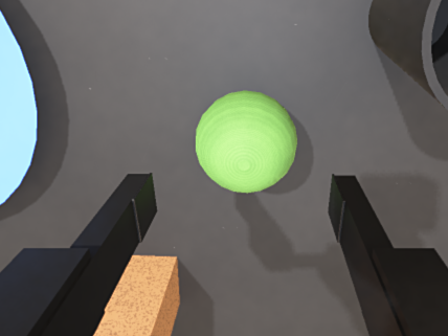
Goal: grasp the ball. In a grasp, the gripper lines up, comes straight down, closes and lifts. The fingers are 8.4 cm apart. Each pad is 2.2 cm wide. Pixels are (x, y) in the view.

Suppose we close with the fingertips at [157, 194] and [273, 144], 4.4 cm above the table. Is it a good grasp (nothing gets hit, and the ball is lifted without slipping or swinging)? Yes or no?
No
